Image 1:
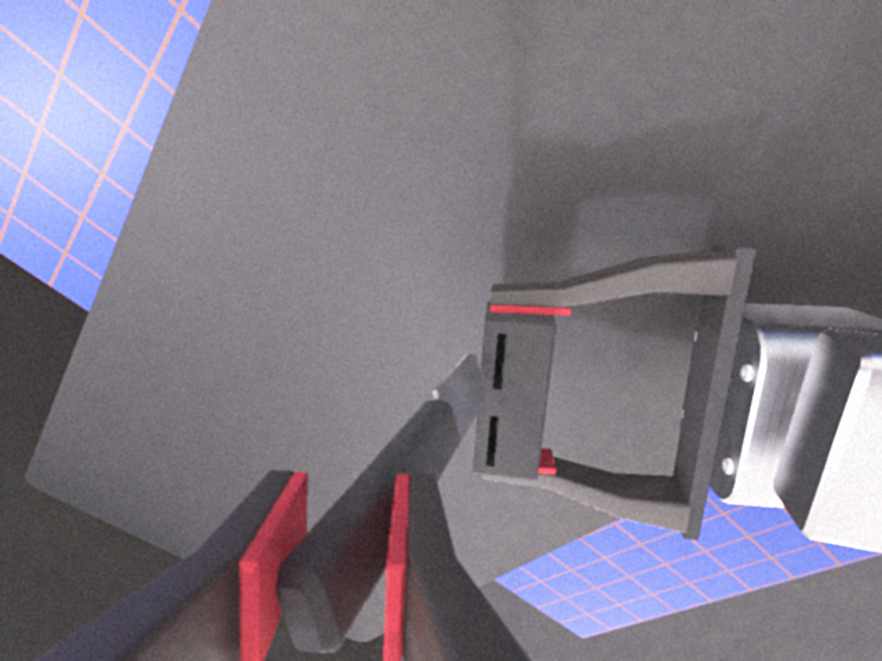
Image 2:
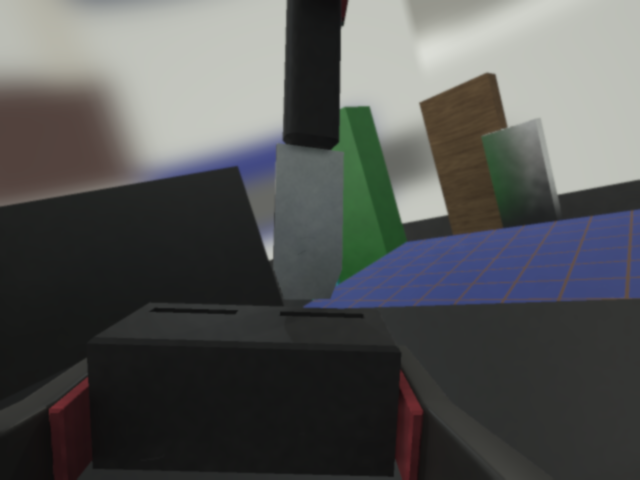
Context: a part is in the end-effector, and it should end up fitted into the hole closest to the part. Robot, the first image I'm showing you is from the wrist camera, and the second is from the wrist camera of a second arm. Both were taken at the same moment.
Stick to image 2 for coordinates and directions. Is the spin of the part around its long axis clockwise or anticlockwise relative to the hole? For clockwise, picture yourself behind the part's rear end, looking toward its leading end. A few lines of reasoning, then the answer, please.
Across its leading end, its midline runs from (284, 299) to (329, 298)
Matched to the hole, that would run from (283, 298) to (331, 299)
So it's rolled about 18° anticlockwise
=> Anticlockwise
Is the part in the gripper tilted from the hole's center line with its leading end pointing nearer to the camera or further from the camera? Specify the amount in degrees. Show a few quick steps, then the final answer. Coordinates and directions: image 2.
If it were straight, the part would be seen about 73° from end-on
It's seen about 85° from end-on
Its rear end leans 85 - 73 = 12° further from the camera, so its leading end points nearer to the camera
=> Nearer, 12 deg
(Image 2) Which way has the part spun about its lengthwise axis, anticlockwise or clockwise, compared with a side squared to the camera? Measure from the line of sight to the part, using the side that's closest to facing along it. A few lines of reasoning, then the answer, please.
Across its leading end, its midline runs from (284, 299) to (329, 298)
Square to the camera, that would run from (283, 298) to (331, 299)
So it's rolled about 17° anticlockwise
=> Anticlockwise
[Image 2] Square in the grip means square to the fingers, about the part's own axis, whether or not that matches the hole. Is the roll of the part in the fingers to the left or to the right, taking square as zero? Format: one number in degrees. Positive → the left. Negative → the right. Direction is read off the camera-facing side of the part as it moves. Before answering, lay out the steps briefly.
Across its leading end, its midline runs from (284, 299) to (329, 298)
Square in the fingers, that would run from (283, 298) to (331, 299)
So it's rolled about 18° to the right
=> -18
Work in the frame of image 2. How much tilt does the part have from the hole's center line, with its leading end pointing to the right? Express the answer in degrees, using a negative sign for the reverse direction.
1
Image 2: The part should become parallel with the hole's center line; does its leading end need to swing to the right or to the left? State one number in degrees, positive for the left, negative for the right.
1
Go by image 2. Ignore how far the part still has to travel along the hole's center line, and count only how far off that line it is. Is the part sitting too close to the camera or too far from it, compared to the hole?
Too far
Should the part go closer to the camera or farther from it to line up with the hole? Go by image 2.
Closer
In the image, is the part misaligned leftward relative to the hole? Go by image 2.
Yes
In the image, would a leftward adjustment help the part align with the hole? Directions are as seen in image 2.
No
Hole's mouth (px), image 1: (499, 361)
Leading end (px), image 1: (479, 372)
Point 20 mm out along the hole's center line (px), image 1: (498, 383)
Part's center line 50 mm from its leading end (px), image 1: (430, 439)
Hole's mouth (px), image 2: (321, 314)
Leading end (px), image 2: (307, 299)
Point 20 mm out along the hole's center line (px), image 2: (324, 232)
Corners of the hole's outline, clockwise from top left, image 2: (280, 311), (363, 313), (365, 318), (278, 315)
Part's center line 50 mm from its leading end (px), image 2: (311, 113)
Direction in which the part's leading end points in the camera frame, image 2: [-0.02, 1.00, -0.08]
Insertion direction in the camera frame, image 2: [-0.03, 0.99, 0.12]
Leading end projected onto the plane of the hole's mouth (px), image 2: (307, 306)
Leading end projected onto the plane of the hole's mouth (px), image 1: (480, 370)
